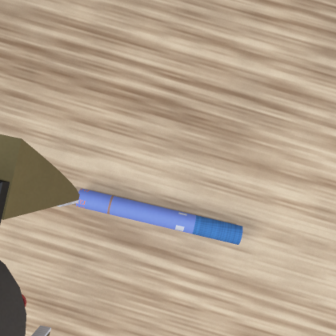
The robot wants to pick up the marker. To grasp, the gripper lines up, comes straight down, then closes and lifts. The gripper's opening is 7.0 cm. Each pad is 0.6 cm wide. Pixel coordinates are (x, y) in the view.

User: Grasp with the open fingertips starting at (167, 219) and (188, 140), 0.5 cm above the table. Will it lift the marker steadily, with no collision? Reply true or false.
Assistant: false
